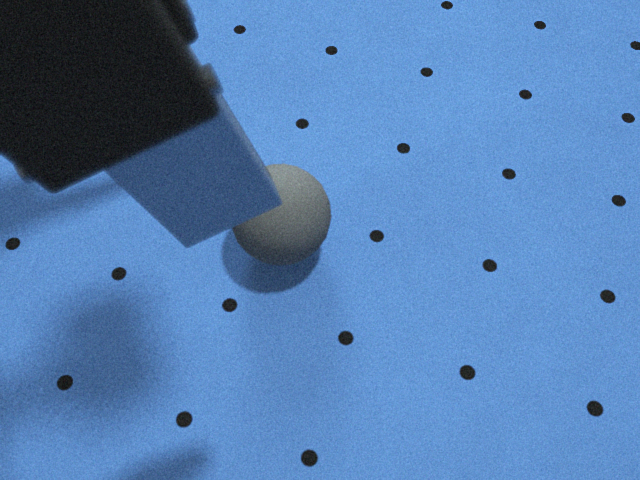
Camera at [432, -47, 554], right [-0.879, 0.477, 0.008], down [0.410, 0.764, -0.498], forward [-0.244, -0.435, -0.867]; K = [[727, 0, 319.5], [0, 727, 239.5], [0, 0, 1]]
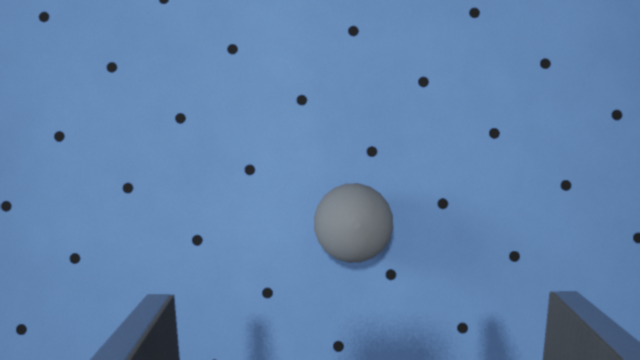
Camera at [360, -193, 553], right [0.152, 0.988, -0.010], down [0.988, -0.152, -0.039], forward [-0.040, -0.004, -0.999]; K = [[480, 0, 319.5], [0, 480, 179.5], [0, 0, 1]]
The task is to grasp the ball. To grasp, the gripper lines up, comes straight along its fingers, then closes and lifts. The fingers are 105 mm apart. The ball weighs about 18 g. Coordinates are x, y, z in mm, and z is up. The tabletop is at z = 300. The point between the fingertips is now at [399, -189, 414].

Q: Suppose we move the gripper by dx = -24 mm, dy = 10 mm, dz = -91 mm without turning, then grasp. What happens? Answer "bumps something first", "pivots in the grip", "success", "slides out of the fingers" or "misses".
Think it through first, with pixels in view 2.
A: Open fingertips: [249, 225] and [470, 223]
Their height above the table: 24 mm
Way in: clear.
The fingers overlap it by 15 mm from their tips.
Width at the pads: 36 mm
Once gripped, the pads press on it about 10° from head-on.
Weight: about 18 g
Center of mass: [353, 222]
The pads can hold that.
Answer: success
